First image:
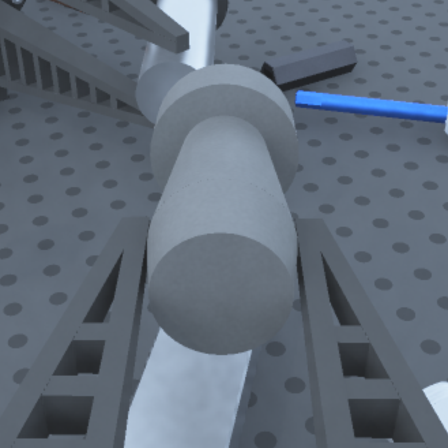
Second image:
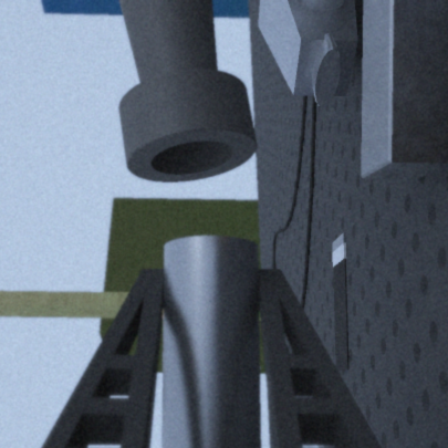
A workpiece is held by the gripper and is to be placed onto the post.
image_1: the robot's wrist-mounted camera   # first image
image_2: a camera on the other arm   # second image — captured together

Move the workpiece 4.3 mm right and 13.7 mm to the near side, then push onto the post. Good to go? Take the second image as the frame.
Not yet. Swing the workpiece's rear end 9° right, pivoting on its leading end. Then make that move, and guide it straight on.
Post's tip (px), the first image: (173, 96)
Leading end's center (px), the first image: (225, 131)
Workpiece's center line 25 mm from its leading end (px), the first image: (223, 177)
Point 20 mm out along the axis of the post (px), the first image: (167, 136)
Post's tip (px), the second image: (211, 247)
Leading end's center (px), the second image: (192, 158)
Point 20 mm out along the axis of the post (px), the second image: (211, 155)
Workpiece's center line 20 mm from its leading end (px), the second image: (179, 82)
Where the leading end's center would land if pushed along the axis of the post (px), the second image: (191, 260)
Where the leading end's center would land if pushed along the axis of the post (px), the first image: (226, 81)
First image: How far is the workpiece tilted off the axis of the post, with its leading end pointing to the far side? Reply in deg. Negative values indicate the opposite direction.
9
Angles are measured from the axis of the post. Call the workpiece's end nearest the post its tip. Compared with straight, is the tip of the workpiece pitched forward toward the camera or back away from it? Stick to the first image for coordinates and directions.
The tip is pitched back away from the camera.
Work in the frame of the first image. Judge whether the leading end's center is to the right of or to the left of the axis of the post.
Right
